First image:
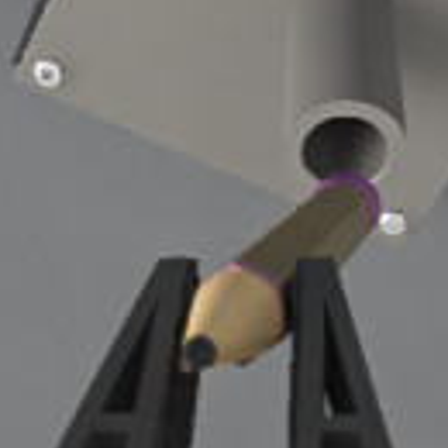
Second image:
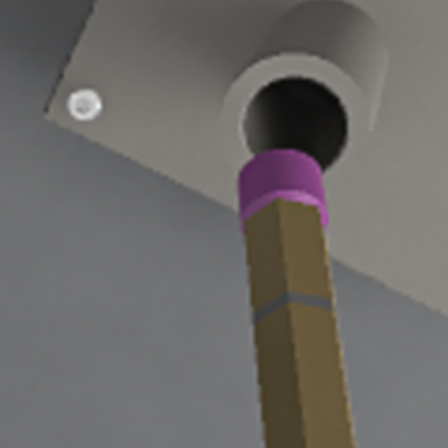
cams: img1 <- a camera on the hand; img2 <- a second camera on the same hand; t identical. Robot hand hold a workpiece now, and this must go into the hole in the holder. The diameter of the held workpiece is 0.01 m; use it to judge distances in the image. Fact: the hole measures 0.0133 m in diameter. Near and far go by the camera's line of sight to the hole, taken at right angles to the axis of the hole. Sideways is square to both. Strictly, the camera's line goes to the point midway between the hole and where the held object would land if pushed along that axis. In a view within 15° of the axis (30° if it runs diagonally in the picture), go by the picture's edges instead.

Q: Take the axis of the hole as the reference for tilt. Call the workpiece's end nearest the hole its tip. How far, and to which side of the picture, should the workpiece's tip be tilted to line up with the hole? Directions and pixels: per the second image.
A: 20° to the right
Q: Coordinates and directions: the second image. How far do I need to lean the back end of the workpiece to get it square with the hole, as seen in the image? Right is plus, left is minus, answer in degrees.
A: -20°
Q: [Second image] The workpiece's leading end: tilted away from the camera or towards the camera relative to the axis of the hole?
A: Towards
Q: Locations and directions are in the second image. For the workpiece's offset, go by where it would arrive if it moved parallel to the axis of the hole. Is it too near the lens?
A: No
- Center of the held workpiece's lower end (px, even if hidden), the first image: (348, 205)
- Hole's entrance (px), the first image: (345, 153)
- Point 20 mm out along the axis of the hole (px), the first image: (347, 231)
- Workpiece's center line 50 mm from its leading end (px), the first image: (281, 272)
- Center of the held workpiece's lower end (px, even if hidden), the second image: (279, 175)
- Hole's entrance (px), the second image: (294, 128)
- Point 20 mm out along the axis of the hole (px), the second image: (275, 170)
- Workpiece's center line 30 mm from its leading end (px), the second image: (302, 371)
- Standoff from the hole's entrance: 16.1 mm
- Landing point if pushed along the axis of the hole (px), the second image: (293, 141)
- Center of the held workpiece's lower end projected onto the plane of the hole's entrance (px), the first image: (346, 144)
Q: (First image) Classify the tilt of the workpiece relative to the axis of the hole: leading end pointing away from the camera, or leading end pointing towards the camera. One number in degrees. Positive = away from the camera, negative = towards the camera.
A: 28
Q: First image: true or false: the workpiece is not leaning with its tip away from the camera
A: false
